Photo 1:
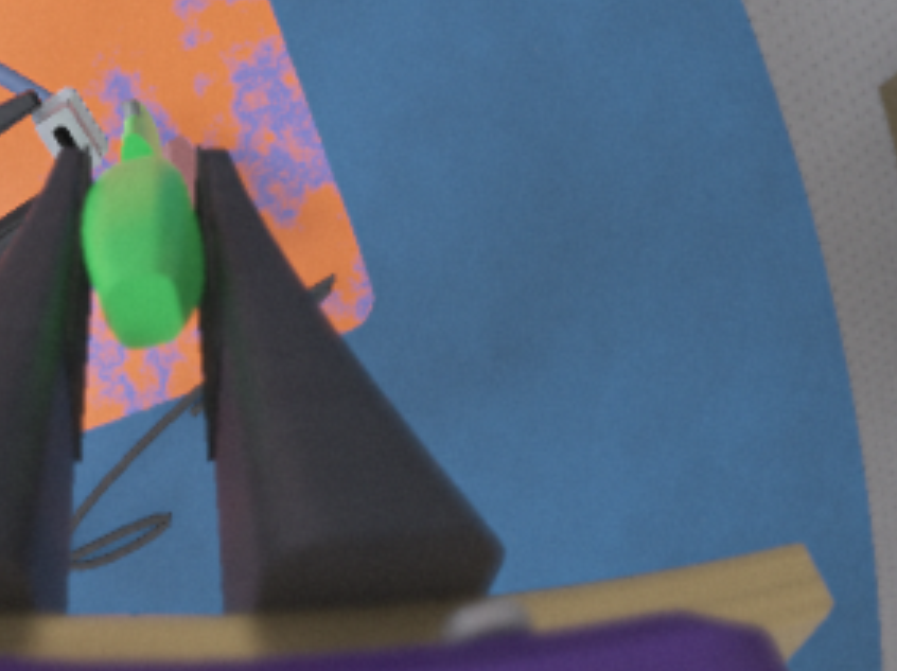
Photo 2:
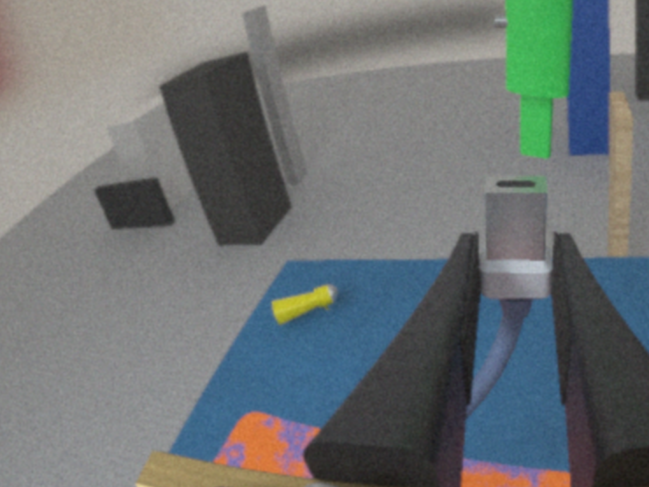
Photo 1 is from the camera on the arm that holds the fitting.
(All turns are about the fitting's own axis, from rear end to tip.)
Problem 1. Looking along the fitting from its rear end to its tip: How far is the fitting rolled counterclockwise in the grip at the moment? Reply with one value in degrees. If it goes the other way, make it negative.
14

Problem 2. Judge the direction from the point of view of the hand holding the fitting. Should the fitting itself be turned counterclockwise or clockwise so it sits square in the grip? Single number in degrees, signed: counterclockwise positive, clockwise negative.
-14

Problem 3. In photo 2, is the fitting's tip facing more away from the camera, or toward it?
away

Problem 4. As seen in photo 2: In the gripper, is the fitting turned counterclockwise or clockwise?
counterclockwise
